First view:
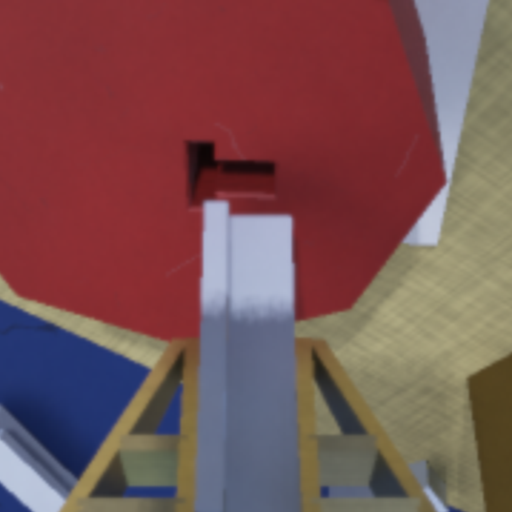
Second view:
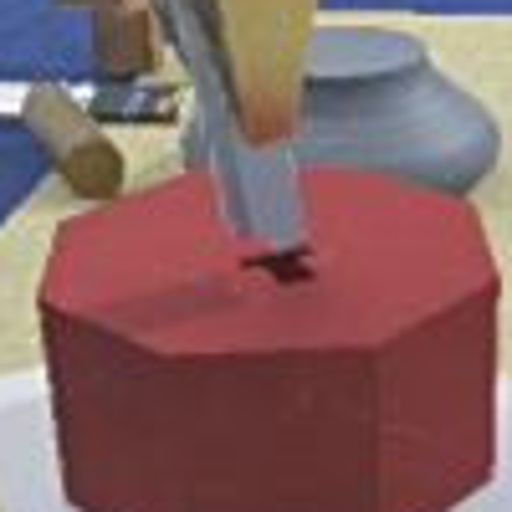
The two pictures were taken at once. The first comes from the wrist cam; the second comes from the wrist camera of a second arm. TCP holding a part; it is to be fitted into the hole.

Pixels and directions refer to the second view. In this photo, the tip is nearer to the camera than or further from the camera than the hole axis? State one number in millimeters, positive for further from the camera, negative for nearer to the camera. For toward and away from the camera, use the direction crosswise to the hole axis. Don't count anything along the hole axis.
-4
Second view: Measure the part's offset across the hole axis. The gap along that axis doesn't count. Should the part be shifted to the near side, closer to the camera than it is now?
No
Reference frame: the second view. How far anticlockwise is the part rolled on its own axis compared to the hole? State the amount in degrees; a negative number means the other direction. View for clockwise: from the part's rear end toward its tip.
0
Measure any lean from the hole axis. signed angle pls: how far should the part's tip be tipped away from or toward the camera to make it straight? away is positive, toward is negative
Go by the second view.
-6°
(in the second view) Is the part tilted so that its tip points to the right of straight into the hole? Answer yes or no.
yes
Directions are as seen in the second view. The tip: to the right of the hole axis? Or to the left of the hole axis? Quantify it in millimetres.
1 mm left
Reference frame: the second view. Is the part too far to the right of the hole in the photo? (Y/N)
N
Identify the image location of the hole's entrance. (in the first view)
[231, 178]
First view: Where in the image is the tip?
[248, 225]
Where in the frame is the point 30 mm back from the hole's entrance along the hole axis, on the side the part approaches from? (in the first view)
[217, 330]
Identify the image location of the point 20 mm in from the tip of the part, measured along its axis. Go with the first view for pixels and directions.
[248, 345]
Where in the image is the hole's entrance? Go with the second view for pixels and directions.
[285, 266]
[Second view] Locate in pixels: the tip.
[276, 233]
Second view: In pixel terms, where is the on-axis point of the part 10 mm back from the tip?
[264, 178]
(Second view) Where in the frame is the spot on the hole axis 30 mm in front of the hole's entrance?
[276, 89]
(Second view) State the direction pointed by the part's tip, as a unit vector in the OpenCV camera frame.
[0.16, 0.81, 0.57]
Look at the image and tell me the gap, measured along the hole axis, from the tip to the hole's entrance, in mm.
7
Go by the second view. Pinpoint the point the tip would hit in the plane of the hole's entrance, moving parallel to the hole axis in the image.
[278, 275]
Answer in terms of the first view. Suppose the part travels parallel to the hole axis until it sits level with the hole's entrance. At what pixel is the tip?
[250, 192]
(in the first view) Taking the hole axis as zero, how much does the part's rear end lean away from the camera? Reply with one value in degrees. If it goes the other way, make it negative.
10
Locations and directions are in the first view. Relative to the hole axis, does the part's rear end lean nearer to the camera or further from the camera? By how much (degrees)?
10 degrees further
